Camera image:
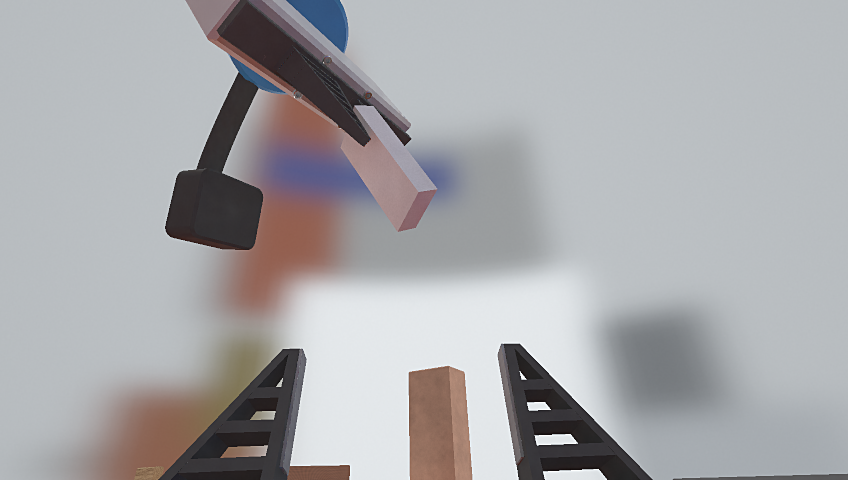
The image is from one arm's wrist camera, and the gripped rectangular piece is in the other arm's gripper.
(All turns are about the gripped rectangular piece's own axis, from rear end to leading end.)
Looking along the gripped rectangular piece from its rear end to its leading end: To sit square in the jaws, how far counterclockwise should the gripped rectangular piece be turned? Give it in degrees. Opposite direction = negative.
32
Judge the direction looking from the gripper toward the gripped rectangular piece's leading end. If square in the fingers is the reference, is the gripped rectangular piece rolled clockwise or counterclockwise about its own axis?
Clockwise
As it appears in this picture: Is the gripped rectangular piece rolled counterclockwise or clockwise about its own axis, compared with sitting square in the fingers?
Counterclockwise
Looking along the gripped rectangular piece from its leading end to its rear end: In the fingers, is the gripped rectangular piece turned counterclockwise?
Yes
